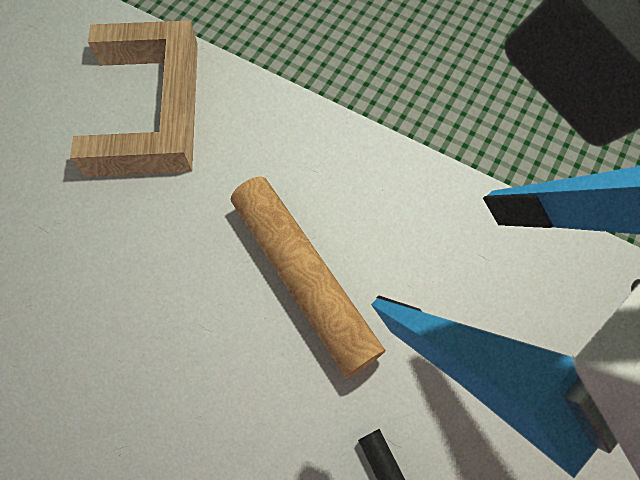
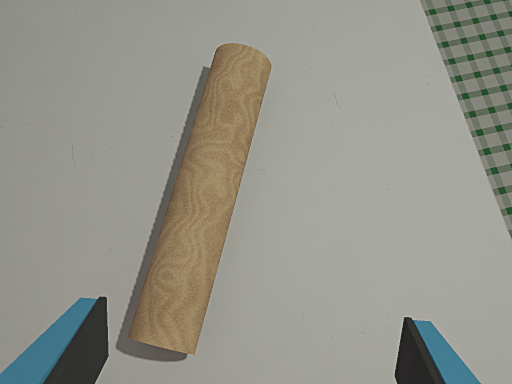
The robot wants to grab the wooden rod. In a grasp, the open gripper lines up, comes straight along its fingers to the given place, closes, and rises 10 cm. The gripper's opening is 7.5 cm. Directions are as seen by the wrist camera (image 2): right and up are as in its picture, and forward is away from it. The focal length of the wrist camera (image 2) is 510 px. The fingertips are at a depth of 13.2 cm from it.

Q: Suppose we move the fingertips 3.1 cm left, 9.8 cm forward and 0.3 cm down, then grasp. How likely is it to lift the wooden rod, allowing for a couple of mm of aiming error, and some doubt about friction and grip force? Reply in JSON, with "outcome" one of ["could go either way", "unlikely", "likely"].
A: {"outcome": "unlikely"}

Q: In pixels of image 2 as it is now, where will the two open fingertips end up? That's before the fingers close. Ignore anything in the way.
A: (103, 276) and (269, 287)

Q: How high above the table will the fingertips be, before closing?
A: 3.5 cm

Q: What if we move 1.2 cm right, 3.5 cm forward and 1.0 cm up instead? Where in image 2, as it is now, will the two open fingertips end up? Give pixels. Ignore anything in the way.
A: (175, 268) and (405, 284)

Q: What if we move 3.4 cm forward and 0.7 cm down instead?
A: (138, 319) and (369, 334)

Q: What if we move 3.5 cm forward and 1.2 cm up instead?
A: (139, 261) and (368, 277)
